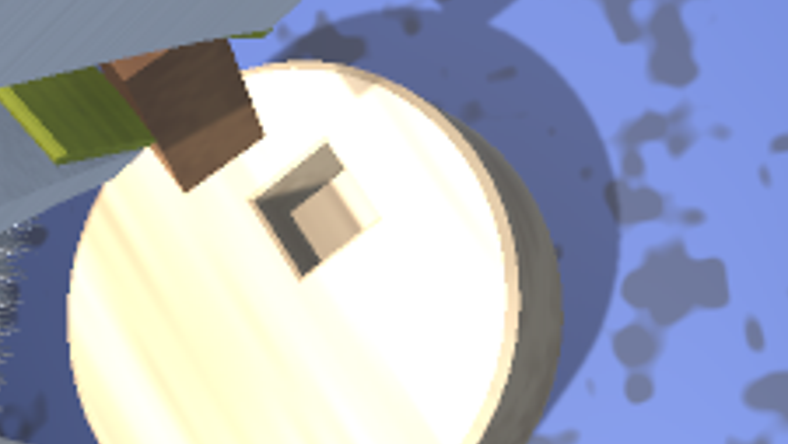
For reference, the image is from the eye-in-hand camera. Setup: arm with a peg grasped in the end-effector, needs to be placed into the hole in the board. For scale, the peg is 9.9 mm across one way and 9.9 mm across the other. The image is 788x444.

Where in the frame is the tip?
(197, 129)
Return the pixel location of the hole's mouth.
(313, 208)
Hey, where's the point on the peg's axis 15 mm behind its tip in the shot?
(169, 69)
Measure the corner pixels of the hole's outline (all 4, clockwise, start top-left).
(251, 199), (325, 140), (376, 217), (300, 276)
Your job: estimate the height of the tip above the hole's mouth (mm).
22.2 mm
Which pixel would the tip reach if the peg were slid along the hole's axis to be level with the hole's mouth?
(286, 166)
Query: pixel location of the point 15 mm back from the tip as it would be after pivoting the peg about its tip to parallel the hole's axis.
(125, 99)
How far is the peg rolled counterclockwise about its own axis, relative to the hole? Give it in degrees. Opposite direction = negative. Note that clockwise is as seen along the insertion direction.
5
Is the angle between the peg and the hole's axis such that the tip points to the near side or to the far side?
far side
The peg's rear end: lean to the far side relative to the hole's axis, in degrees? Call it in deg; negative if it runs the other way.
-11
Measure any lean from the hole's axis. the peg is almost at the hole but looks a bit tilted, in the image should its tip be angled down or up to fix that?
its tip should be angled up.
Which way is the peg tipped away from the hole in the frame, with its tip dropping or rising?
dropping
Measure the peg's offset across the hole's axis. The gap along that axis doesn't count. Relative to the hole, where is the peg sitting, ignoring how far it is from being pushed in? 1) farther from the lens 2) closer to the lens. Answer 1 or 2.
1
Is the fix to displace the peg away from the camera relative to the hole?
No
